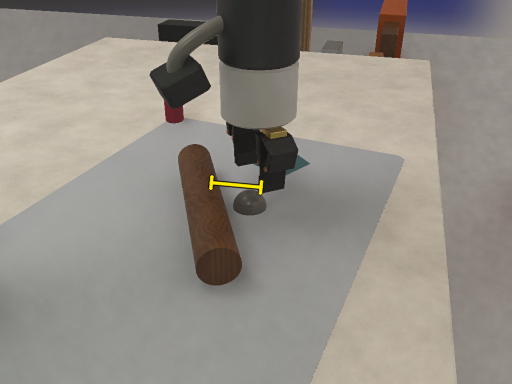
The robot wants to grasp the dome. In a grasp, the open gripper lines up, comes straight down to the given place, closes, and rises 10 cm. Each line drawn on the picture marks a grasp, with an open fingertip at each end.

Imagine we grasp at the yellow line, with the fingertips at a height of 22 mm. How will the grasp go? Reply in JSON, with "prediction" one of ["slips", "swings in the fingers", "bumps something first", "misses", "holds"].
{"prediction": "bumps something first"}
